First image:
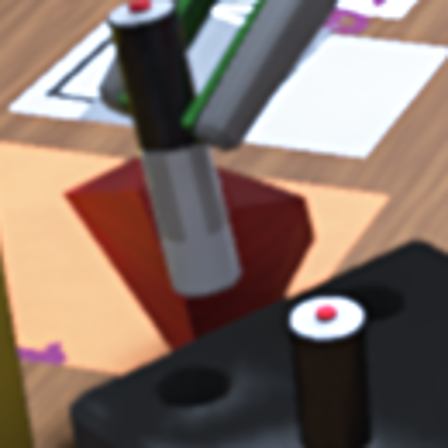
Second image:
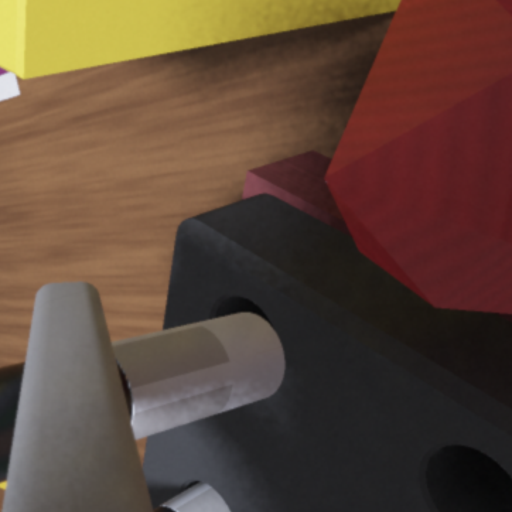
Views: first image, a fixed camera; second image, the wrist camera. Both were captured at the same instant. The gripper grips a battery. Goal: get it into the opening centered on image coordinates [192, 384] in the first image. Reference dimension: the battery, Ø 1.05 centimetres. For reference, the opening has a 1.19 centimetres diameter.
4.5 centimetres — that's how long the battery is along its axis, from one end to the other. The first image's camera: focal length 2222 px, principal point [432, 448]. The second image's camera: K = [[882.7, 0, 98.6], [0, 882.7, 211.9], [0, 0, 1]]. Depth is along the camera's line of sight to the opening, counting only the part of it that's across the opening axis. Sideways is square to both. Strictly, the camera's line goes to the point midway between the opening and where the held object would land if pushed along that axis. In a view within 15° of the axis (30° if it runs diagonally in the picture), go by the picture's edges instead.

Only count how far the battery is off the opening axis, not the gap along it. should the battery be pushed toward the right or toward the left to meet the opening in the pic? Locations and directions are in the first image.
toward the left
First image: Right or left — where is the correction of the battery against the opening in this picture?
Left
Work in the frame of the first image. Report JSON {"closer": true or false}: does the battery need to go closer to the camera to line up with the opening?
{"closer": true}
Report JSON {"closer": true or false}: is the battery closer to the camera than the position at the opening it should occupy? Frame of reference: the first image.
{"closer": false}
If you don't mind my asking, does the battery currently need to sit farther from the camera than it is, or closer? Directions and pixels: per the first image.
closer
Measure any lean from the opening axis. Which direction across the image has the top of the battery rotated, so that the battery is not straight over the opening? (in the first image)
Left
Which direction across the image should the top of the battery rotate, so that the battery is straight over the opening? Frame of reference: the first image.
Right
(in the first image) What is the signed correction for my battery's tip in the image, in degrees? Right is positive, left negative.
-7°
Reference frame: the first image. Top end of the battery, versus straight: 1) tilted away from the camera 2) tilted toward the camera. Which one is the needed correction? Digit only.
2
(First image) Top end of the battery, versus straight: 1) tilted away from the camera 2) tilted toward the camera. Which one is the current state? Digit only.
1
